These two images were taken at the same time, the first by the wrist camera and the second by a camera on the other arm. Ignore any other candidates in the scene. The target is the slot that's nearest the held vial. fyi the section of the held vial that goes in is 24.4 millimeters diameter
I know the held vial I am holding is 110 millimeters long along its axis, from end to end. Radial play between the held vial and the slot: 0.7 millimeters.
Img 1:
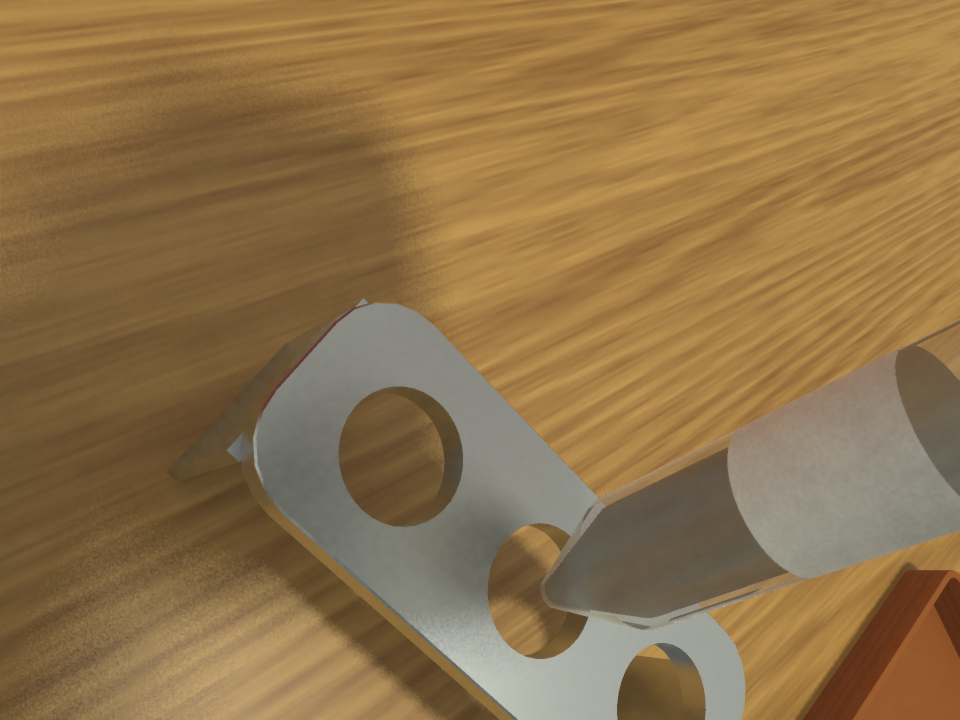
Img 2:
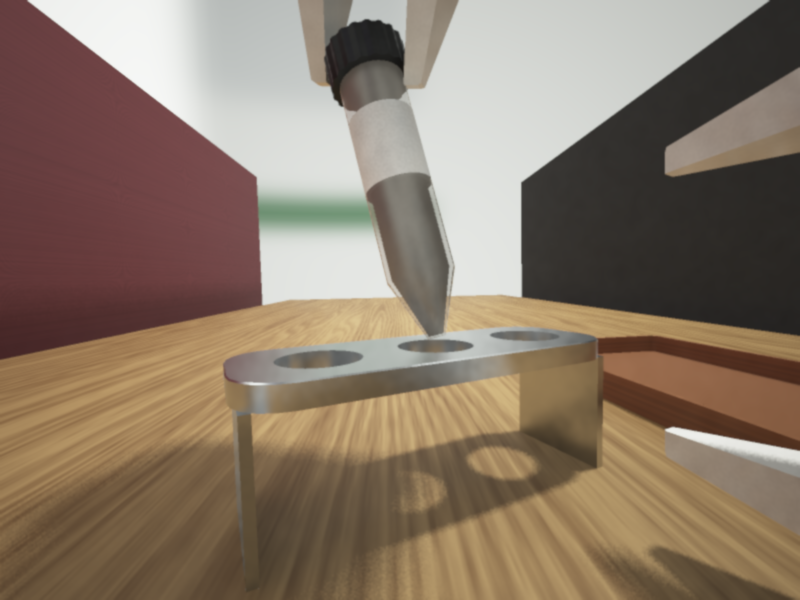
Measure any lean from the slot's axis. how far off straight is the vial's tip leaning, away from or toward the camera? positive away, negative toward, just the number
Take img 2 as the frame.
-10.1°
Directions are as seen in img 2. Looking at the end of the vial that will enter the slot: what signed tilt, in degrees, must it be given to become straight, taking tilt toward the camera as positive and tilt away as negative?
-10.1°
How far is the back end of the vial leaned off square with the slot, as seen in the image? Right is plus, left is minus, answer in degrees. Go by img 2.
-13.5°
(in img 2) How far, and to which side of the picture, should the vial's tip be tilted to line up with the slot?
13.5° to the left
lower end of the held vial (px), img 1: (552, 592)
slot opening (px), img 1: (542, 589)
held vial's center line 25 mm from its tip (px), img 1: (644, 554)
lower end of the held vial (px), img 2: (436, 337)
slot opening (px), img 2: (435, 345)
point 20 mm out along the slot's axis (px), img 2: (434, 286)
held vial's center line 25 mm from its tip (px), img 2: (418, 267)
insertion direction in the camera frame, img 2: [0.02, 1.00, 0.06]
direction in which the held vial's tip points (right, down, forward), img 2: [0.24, 0.96, -0.13]
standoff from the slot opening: 2.8 mm
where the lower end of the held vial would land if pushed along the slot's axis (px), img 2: (436, 345)
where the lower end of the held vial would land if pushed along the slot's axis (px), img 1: (543, 592)
